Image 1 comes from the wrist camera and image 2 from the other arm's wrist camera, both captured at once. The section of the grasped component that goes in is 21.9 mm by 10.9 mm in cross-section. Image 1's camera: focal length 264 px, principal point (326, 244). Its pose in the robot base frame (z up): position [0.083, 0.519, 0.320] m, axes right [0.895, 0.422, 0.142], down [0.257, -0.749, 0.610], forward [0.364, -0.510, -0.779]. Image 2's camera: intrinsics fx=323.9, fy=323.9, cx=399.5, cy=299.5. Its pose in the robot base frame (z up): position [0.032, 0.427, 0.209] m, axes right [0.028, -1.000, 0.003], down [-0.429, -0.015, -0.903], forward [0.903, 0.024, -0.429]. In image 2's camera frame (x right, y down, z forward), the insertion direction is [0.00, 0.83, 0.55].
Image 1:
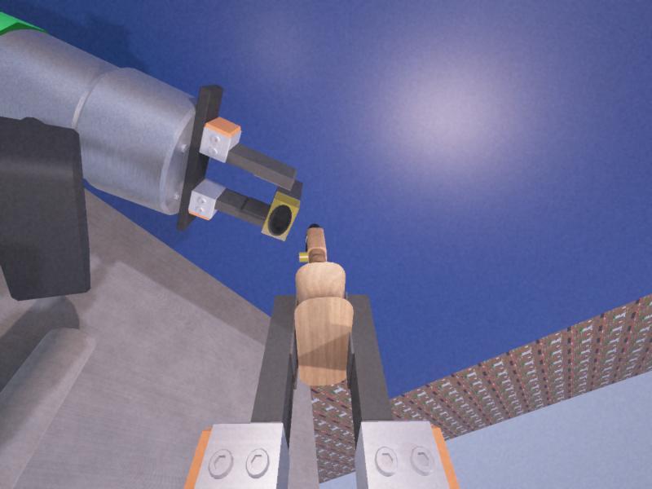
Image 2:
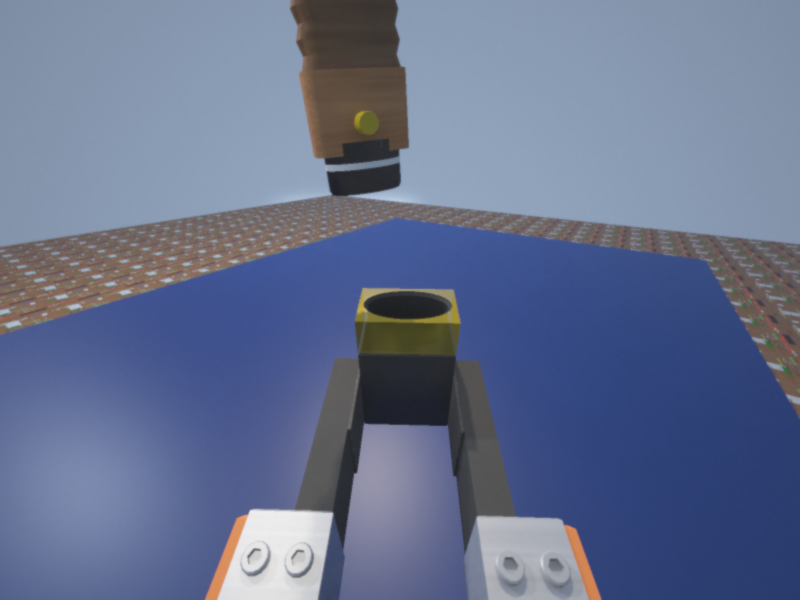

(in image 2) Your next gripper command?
Tilt the grasped component's rear end 4° to the right and 3° toward the viewer, pivoting on its tip. Turn it 24° clockwise, as seen from its rear end. Shift the grasped component 11.1 mm to the right and 21.5 mm toward the viewer. Then guide it straight in.
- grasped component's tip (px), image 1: (314, 239)
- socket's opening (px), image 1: (279, 220)
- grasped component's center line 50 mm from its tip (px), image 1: (320, 300)
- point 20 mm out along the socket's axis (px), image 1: (275, 237)
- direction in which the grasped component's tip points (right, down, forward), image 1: [-0.08, -0.53, 0.84]
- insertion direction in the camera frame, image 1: [-0.01, -0.57, 0.82]
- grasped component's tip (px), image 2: (366, 189)
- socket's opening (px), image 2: (407, 304)
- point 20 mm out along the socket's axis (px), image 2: (408, 239)
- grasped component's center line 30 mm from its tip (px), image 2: (352, 65)
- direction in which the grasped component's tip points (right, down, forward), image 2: [0.06, 0.86, 0.51]
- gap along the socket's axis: 26.7 mm
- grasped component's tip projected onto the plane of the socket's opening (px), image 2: (371, 269)
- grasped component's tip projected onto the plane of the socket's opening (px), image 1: (315, 217)
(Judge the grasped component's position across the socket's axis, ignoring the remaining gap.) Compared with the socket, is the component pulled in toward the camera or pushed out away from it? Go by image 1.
Pulled in
